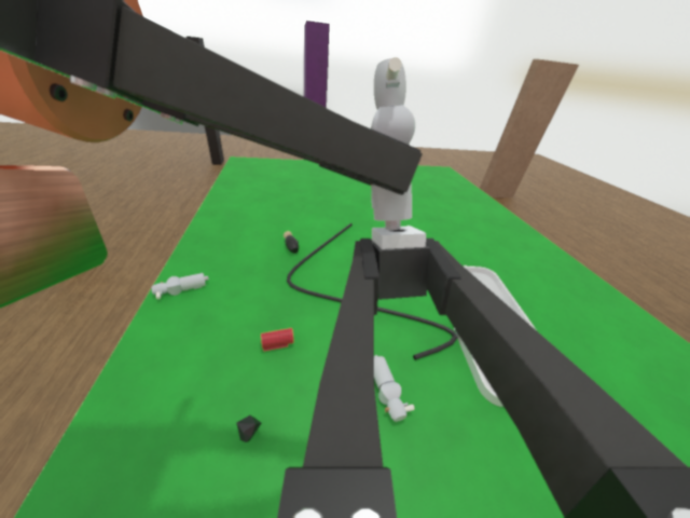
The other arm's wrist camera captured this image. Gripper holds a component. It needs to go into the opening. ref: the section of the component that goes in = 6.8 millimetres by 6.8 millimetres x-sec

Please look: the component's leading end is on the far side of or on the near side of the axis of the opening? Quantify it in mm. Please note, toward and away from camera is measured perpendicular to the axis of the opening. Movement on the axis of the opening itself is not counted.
Hard to tell from this view: probably between 6.0 mm to the near side and 6.0 mm to the far side. A closer look or another angle would help.
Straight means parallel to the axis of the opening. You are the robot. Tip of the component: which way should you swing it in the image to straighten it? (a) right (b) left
b
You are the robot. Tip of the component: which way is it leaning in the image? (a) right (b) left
a
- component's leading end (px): [392, 229]
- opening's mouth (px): [397, 230]
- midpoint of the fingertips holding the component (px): [400, 173]
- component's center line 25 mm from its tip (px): [391, 173]
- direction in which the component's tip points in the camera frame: [0.07, 0.97, 0.25]
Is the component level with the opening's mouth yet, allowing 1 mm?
yes
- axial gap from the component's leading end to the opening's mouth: 0.5 mm
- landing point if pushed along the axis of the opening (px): [392, 230]
